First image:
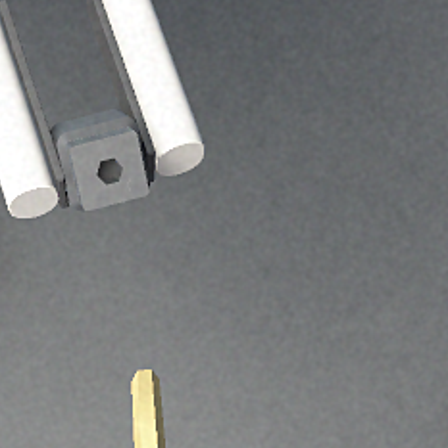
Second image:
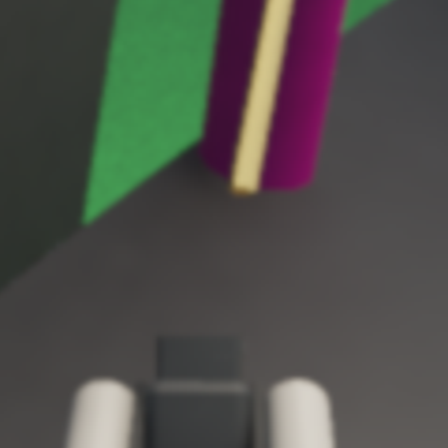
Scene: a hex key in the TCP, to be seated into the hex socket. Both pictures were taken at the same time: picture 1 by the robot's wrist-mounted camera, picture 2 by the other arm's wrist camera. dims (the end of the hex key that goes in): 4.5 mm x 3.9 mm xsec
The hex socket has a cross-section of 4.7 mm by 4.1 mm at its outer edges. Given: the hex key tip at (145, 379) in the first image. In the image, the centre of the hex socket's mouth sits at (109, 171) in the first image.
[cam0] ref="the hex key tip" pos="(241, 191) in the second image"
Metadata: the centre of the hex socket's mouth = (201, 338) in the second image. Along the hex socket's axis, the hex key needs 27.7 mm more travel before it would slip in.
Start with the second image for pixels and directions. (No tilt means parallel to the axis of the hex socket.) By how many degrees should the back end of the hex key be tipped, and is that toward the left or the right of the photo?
10°, toward the left.
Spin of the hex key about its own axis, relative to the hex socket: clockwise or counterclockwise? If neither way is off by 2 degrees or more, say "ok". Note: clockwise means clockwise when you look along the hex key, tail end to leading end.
Clockwise
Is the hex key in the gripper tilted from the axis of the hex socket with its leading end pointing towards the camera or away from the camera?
Towards
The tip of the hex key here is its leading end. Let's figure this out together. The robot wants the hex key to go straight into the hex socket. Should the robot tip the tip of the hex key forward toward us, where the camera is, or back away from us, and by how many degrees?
Back away from us, 5 degrees.
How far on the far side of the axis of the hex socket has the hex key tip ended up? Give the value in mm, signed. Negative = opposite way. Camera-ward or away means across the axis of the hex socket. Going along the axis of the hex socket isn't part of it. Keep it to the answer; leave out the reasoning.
28.3
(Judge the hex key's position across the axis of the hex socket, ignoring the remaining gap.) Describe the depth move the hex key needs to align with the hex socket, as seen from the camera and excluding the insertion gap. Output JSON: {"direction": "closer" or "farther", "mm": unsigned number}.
{"direction": "closer", "mm": 28.3}
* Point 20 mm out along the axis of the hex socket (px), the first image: (127, 190)
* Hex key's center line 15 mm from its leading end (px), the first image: (148, 424)
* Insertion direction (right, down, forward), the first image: [-0.13, -0.41, 0.90]
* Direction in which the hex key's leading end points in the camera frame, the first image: [0.01, -0.52, 0.85]
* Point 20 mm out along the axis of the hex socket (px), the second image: (204, 203)
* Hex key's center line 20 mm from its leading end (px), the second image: (261, 86)
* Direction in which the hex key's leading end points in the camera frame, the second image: [-0.18, 0.98, -0.09]
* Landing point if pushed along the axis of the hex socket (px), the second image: (238, 351)
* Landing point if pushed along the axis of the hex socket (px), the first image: (120, 330)
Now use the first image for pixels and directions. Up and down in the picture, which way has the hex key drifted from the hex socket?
Down
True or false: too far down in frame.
True
